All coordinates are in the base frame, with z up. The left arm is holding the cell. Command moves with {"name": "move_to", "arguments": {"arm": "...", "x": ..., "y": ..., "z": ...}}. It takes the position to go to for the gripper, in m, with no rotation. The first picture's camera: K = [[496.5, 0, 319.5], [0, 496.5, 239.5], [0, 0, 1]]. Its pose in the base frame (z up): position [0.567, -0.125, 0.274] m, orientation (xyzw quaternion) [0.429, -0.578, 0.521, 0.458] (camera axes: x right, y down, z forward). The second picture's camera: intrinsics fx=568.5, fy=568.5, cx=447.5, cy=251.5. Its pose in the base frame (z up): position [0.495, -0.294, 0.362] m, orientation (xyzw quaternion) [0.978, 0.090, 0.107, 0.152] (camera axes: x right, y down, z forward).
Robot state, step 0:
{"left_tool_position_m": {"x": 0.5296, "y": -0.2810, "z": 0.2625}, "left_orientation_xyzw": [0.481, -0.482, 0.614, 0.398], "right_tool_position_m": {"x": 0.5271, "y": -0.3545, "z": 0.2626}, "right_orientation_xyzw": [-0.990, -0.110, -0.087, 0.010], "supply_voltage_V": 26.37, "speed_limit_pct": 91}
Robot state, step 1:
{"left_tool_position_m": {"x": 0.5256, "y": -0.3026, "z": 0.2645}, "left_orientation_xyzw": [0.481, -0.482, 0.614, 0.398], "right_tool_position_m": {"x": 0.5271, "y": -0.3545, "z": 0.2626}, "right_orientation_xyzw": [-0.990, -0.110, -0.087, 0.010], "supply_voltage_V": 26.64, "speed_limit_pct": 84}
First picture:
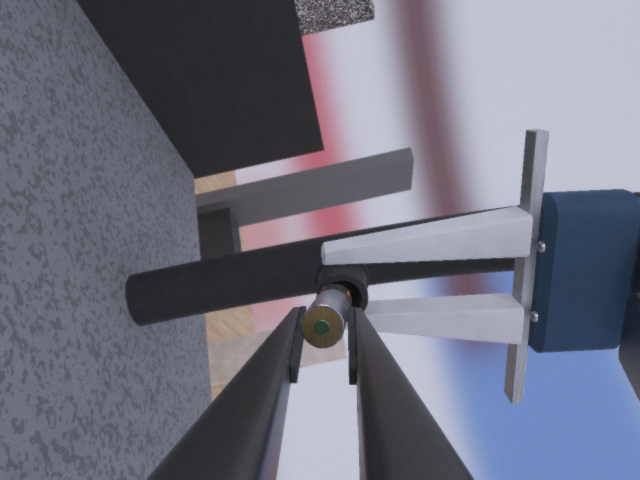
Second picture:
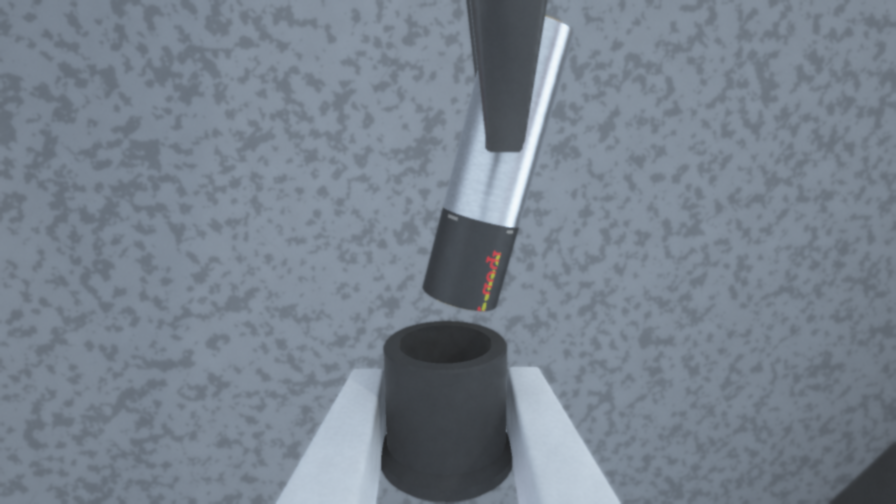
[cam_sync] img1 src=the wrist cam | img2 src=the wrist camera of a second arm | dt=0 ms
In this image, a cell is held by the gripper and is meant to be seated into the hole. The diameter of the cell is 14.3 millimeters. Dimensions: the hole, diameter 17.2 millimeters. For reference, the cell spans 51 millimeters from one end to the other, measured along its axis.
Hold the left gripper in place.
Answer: {"name": "move_to", "arguments": {"arm": "left", "x": 0.5256, "y": -0.3026, "z": 0.2645}}
